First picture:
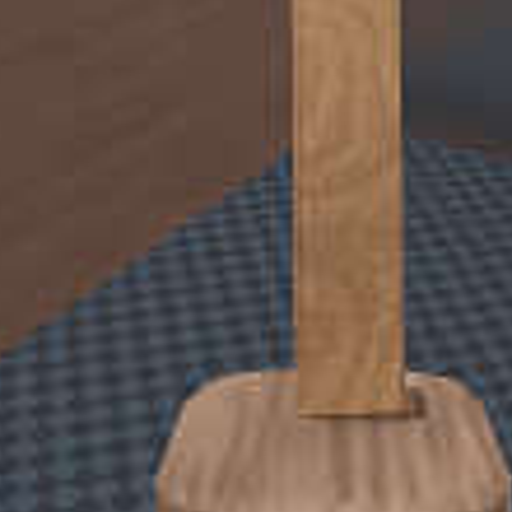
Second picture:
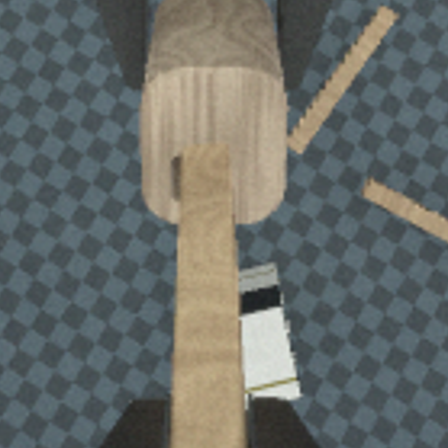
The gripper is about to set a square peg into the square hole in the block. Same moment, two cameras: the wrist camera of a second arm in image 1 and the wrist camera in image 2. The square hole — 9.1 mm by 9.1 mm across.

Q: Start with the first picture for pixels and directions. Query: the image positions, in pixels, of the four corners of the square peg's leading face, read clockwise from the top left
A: (300, 390), (386, 386), (400, 415), (306, 419)
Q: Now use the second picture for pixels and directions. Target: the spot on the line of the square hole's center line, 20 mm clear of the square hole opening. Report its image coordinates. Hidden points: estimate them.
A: (195, 259)
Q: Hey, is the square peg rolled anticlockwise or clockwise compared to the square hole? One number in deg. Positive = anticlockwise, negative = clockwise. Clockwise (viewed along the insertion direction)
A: +6
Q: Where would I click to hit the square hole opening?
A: (197, 178)
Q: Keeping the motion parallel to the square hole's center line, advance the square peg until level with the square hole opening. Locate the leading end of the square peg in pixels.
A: (207, 158)
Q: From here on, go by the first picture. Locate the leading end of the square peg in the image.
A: (348, 402)
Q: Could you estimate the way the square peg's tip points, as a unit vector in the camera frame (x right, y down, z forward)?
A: [0.01, 1.00, -0.05]
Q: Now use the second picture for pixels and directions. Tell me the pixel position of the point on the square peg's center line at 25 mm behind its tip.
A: (208, 265)
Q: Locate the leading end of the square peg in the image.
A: (207, 162)
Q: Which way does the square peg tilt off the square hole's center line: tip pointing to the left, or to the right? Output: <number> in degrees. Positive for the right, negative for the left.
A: -1
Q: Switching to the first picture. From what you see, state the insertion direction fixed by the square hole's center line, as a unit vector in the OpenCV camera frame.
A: [0.00, 1.00, -0.06]
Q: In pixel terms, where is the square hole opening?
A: (368, 402)
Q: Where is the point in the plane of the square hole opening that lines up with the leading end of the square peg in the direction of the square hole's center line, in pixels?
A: (348, 418)
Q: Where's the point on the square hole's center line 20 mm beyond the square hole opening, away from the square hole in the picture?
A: (367, 155)
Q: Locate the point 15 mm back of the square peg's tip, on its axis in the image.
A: (346, 209)
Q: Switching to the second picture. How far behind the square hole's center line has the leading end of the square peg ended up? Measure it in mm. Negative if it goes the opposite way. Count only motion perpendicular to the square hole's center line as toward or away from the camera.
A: -4
